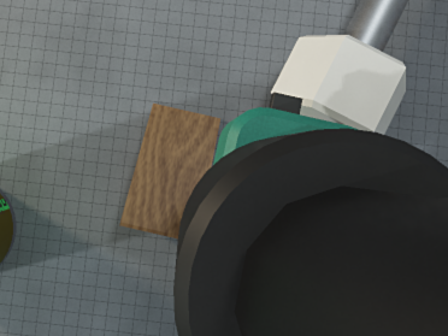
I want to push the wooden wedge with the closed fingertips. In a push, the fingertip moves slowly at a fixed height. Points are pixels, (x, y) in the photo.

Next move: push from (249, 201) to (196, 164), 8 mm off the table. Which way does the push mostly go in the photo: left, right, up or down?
left

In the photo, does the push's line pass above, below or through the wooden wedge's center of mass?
Above it

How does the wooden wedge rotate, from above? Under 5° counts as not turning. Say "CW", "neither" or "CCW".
CCW
